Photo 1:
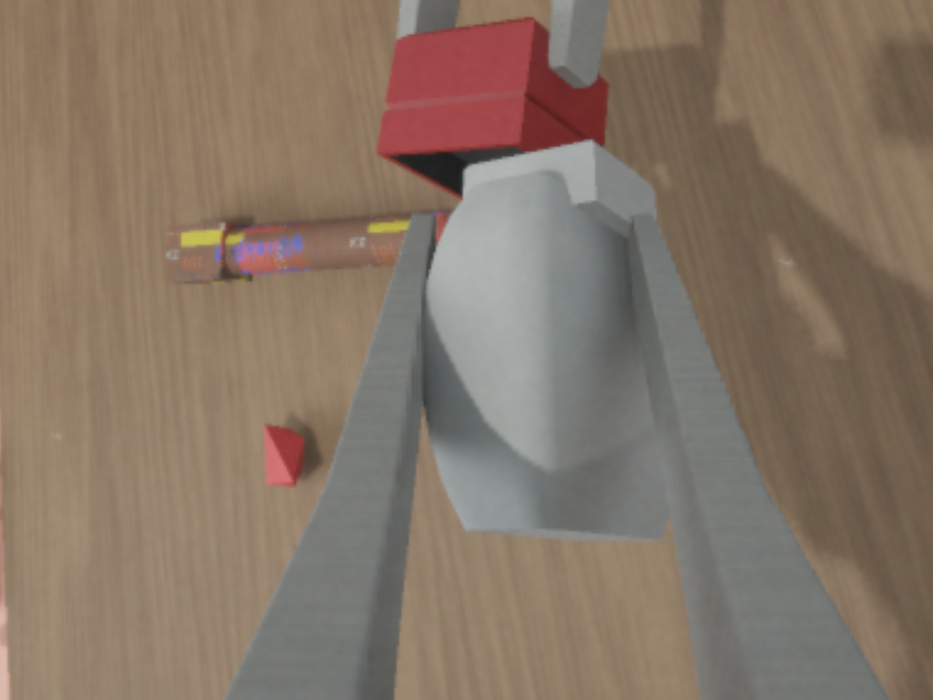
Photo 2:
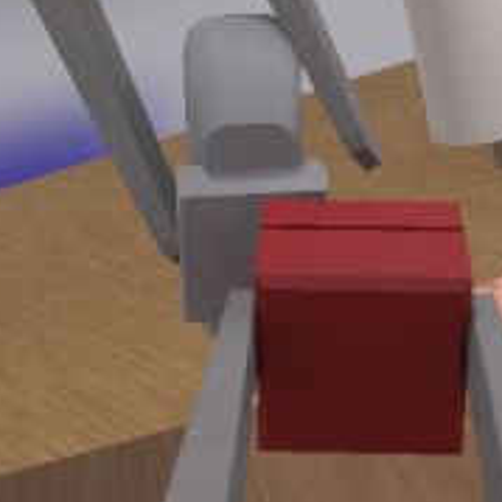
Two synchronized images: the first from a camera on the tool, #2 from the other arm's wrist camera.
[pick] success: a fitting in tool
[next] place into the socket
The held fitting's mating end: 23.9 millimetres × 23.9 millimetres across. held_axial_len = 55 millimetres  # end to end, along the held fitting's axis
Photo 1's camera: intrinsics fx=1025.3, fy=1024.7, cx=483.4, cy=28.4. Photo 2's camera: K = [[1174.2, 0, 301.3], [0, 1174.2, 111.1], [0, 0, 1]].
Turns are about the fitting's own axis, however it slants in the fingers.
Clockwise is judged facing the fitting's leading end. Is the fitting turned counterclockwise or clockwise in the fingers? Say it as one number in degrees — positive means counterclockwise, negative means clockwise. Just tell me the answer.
-30

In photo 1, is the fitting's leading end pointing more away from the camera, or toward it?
away

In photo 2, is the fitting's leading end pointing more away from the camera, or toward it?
toward

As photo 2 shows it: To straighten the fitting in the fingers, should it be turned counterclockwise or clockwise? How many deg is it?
30° counterclockwise
